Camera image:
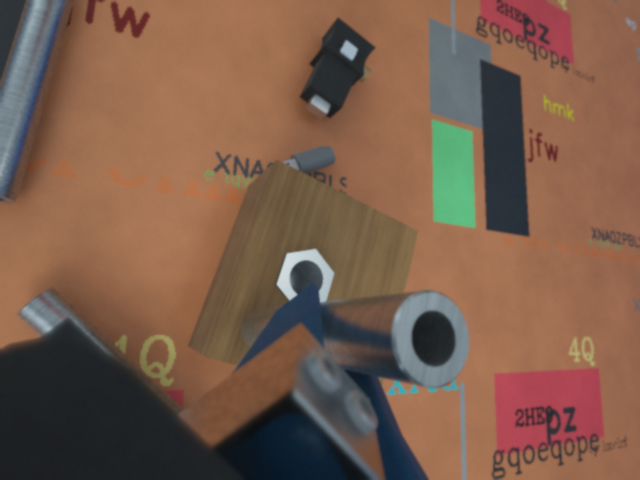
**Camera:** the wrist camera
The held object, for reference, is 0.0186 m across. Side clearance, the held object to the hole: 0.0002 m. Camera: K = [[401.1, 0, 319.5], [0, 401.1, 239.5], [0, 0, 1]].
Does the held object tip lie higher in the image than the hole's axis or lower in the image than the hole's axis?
lower
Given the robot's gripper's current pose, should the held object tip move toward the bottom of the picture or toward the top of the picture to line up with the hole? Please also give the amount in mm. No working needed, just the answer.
24.3 mm up
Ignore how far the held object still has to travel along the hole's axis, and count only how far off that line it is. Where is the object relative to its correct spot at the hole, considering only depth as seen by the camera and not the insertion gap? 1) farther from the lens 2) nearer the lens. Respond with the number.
2
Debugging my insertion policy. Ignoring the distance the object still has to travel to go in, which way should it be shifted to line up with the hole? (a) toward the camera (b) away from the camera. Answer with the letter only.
b
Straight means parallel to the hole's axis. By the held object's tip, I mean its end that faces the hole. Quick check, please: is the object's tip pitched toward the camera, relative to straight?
No
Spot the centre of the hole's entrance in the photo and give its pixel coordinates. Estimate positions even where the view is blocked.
(306, 278)
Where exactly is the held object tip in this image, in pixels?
(260, 329)
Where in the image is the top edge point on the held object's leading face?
(261, 308)
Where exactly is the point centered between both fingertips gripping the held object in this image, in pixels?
(319, 324)
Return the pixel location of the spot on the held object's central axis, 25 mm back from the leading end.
(277, 329)
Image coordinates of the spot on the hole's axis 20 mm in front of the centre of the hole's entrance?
(324, 276)
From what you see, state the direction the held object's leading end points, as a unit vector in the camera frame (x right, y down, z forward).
[-0.40, 0.18, 0.90]
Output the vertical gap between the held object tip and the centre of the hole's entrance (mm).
2.3
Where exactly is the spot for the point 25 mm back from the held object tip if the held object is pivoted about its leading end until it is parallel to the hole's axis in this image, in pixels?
(279, 332)
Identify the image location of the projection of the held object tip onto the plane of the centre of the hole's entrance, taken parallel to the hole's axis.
(259, 328)
